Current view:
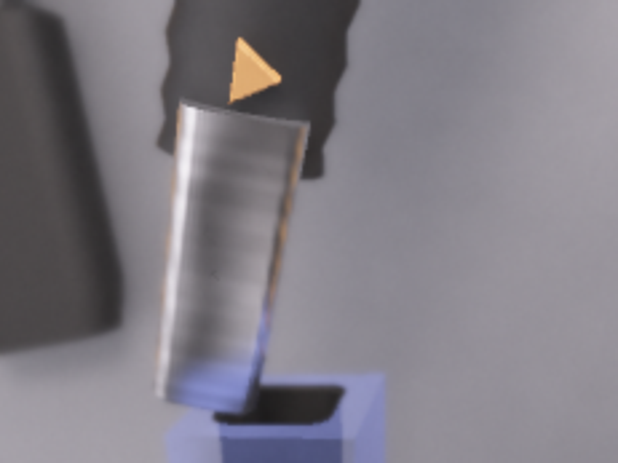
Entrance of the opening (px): x=280, y=403
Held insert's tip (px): x=208, y=384
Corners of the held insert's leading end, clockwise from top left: x=165, y=350, x=262, y=368, x=254, y=420, x=148, y=400
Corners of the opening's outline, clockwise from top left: x=243, y=385, x=344, y=385, x=322, y=423, x=212, y=422
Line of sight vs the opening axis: 71°
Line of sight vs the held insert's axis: 61°
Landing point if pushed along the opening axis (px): x=210, y=404
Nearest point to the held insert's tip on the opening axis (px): x=278, y=382

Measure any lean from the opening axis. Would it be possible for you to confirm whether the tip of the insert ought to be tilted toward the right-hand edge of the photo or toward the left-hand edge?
It ought to be tilted toward the right-hand edge.

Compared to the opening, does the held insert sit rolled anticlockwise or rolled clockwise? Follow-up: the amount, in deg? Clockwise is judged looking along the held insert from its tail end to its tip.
Anticlockwise, 11°

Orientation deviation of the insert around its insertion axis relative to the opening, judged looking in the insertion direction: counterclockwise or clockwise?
counterclockwise

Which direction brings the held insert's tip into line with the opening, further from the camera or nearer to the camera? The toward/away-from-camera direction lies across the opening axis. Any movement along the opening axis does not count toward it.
Nearer

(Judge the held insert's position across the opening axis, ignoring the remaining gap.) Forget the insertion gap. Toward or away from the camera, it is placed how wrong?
Too far away from the camera

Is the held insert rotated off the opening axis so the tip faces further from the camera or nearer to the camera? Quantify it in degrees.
Further, 12°

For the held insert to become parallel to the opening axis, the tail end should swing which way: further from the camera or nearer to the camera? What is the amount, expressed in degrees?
Further, 12°
